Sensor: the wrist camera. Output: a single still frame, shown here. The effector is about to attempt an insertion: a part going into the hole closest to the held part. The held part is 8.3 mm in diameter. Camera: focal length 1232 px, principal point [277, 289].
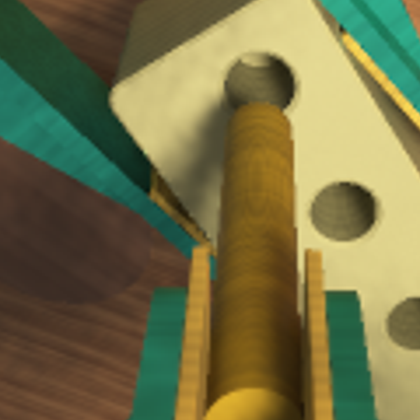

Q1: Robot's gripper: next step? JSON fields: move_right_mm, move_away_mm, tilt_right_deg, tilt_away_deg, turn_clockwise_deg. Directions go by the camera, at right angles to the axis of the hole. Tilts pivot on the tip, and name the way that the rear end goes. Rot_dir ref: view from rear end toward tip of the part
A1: {"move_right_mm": 0.0, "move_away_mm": 0.0, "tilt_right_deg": 0, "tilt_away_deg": 0, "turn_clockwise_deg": 0}
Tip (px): [258, 133]
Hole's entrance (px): [259, 89]
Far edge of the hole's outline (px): [259, 122]
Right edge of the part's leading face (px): [292, 134]
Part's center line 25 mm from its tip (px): [257, 231]
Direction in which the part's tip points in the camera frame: [-0.01, -0.52, 0.85]
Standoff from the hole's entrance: 14.3 mm
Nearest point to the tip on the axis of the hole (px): [258, 133]
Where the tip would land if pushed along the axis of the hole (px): [259, 89]
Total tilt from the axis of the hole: 0°
